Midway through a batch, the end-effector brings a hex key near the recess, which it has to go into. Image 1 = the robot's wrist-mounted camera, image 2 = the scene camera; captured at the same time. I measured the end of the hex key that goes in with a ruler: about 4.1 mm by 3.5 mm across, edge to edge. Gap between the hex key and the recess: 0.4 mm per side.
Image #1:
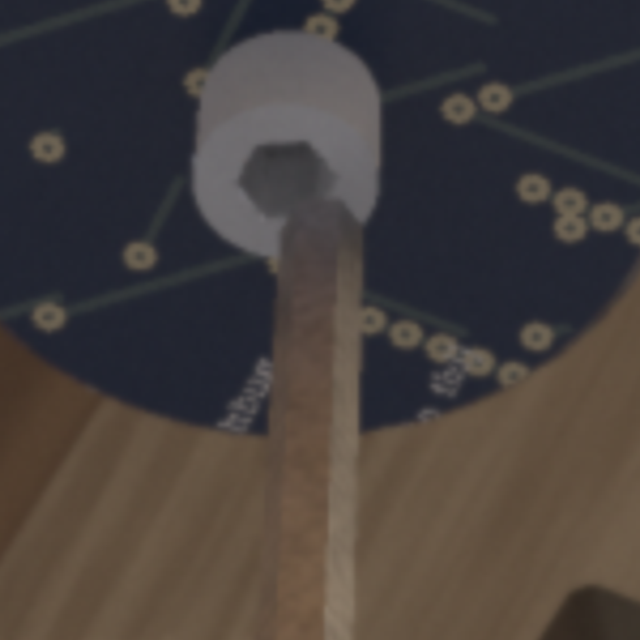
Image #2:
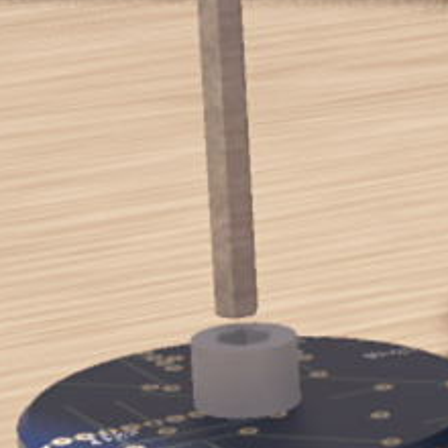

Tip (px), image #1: [321, 225]
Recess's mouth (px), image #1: [285, 181]
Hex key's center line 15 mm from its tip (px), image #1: [312, 442]
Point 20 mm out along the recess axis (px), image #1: [268, 472]
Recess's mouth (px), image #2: [243, 336]
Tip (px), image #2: [236, 313]
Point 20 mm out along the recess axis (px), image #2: [231, 109]
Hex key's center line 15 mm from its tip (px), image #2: [227, 144]
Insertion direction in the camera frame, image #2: [0.03, 0.97, 0.25]
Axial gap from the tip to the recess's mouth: 1 mm
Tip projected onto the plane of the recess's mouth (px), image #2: [237, 330]
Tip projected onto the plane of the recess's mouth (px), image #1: [322, 205]

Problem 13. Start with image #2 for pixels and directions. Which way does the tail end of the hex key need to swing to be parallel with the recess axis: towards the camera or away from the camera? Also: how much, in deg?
0°

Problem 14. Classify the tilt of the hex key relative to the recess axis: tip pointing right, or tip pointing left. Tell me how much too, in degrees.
0°

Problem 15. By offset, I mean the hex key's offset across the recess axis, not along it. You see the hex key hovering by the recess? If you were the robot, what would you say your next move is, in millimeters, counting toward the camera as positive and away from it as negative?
+2 mm

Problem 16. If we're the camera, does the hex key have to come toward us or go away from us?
toward us

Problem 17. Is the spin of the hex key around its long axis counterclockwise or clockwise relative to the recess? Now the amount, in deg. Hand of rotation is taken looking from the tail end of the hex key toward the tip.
1° clockwise

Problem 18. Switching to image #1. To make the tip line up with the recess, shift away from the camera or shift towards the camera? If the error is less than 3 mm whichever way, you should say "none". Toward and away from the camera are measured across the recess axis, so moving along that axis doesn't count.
none

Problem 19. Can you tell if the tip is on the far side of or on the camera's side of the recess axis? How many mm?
1 mm to the far side
